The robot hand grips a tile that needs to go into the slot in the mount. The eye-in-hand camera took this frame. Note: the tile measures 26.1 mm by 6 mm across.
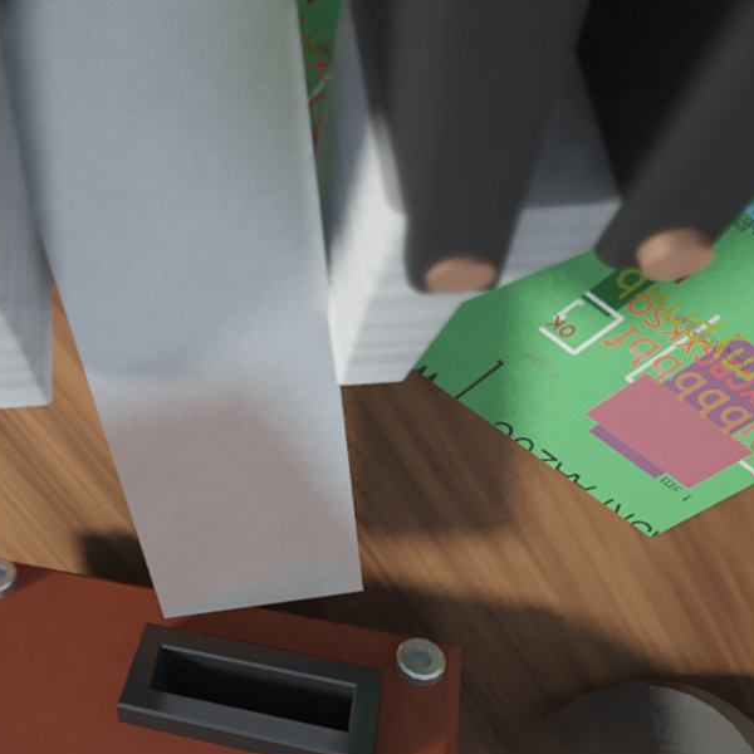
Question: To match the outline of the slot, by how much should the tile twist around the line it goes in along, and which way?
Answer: Clockwise, 17°.

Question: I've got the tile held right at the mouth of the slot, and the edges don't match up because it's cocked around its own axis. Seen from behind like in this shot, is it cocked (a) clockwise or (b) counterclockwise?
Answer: b

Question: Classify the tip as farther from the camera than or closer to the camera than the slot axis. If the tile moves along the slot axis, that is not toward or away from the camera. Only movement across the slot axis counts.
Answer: Farther

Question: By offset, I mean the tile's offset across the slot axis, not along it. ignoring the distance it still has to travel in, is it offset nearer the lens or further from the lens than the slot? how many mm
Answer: further from the lens, 8 mm

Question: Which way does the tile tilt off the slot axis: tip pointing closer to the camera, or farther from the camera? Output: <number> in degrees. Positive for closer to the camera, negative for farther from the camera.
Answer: -1

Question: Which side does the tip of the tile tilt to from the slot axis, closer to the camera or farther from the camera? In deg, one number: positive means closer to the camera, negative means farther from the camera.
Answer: -1

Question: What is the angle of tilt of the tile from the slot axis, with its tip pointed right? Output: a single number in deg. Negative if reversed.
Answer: 7

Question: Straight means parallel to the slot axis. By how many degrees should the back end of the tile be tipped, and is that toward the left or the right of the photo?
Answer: 7°, toward the right.

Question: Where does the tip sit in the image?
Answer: [260, 586]

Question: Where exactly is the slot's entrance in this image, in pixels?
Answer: [250, 686]

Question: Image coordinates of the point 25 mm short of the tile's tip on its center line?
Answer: [232, 454]

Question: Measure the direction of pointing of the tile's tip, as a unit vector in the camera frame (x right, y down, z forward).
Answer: [0.19, 0.78, 0.59]

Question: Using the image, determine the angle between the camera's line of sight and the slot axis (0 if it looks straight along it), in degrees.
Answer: 32

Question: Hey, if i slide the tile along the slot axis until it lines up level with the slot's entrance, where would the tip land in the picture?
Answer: [261, 635]

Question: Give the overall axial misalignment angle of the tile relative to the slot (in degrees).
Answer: 7
